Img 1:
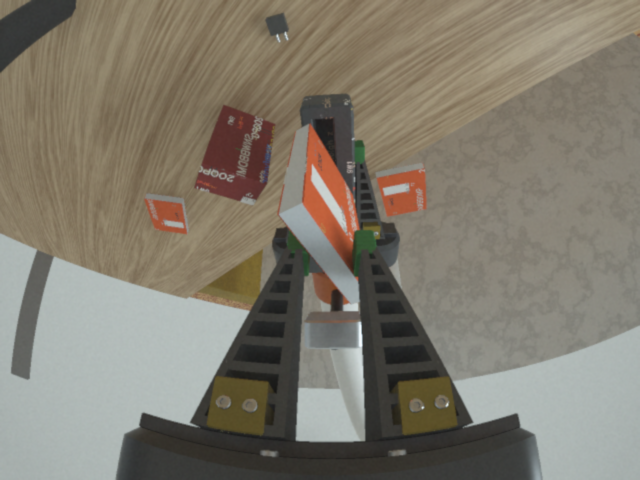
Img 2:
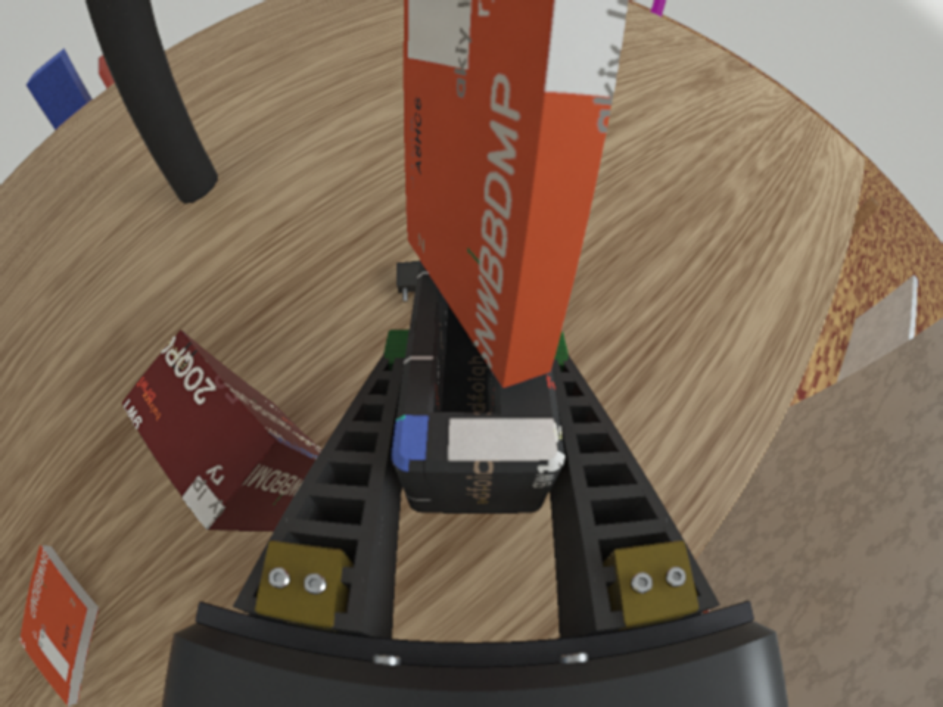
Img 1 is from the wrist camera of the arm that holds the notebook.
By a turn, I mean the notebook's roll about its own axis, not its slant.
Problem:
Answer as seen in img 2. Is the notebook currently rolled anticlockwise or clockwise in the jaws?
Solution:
Anticlockwise
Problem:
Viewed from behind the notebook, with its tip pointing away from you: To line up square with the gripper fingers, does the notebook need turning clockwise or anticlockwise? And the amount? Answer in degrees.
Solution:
Clockwise, 29°
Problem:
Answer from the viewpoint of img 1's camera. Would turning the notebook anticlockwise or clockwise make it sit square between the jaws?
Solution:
Clockwise
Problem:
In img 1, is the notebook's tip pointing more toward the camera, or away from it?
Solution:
Away
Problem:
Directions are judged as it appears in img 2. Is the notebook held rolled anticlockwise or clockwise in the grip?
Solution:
Anticlockwise
